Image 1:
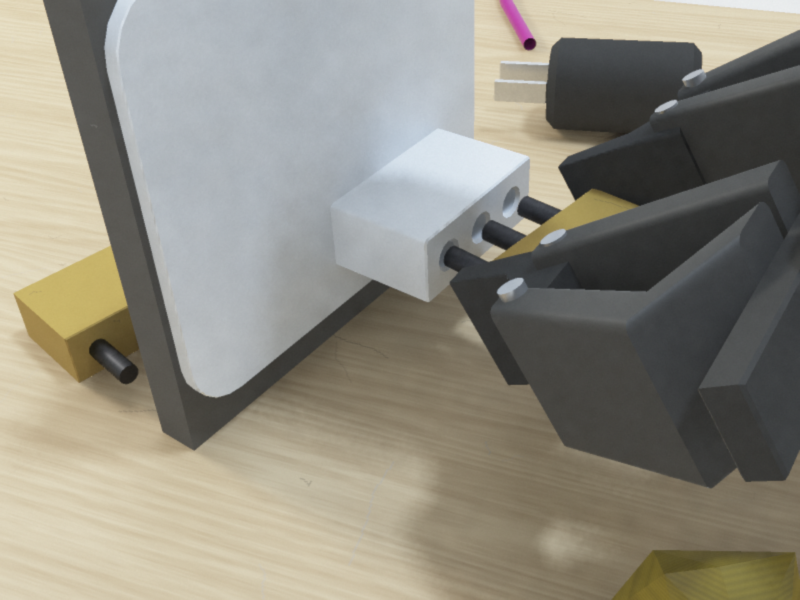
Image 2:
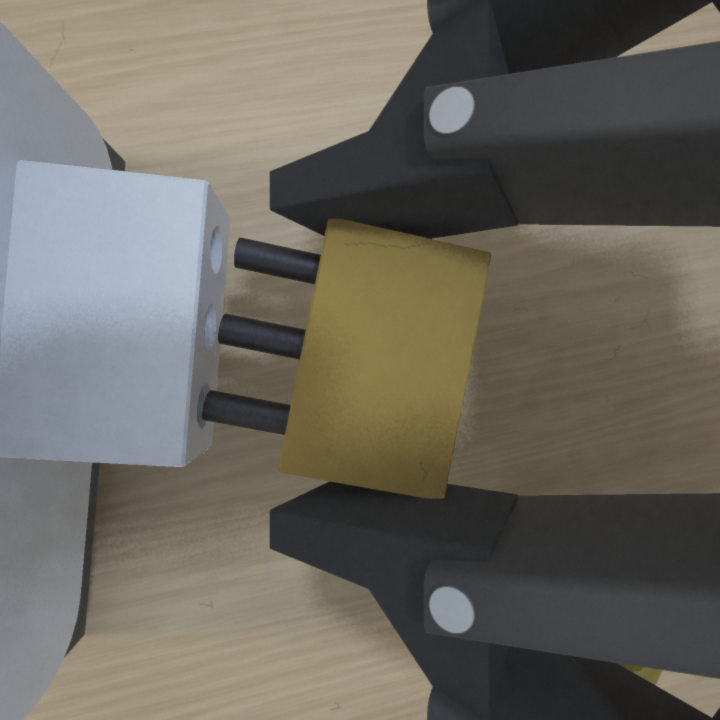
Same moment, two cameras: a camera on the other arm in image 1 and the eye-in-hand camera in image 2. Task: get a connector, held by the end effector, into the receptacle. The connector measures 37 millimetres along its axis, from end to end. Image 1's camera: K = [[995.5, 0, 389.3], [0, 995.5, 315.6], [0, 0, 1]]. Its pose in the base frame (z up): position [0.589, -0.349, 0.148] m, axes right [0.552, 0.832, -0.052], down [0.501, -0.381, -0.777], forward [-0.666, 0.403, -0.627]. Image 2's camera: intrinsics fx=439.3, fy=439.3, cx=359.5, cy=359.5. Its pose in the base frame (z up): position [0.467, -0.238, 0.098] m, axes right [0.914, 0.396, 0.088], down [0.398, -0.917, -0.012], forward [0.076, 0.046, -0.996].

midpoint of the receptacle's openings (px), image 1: (481, 227)
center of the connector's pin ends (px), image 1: (488, 230)
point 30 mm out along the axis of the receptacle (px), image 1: (608, 273)
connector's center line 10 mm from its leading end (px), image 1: (526, 247)
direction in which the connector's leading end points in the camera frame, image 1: [-0.72, -0.40, 0.57]
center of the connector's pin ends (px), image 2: (222, 328)
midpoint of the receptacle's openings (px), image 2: (210, 327)
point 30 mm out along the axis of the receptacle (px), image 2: (402, 343)
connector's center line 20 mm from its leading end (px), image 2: (349, 353)
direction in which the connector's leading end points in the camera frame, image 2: [-0.98, -0.19, -0.08]
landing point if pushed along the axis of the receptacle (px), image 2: (210, 327)
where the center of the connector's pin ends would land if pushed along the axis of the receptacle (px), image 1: (481, 227)
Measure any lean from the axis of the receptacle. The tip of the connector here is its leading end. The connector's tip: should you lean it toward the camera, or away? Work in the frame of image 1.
toward
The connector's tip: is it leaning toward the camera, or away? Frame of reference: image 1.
away
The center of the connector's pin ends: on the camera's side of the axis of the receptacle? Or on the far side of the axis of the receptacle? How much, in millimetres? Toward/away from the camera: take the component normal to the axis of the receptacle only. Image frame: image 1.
0.0 mm
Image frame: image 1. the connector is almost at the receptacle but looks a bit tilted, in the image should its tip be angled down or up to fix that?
its tip should be angled down.
